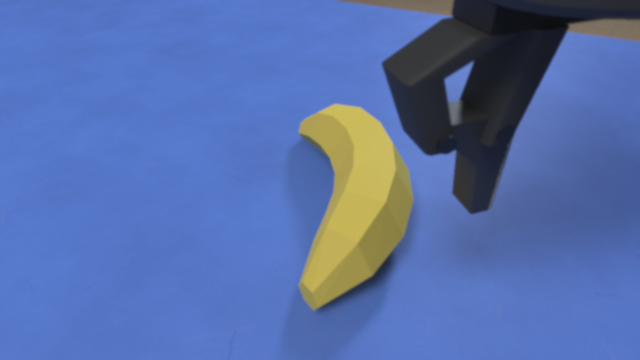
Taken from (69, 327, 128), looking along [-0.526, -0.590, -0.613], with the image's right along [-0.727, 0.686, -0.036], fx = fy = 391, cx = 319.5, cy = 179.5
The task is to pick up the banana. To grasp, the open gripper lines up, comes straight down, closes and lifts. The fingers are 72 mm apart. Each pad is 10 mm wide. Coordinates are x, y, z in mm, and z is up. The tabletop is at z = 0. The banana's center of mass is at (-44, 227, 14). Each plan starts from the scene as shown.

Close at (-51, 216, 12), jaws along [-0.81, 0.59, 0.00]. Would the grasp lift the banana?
Yes.

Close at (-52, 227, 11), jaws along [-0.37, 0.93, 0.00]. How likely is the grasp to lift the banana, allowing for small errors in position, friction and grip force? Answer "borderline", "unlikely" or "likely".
likely
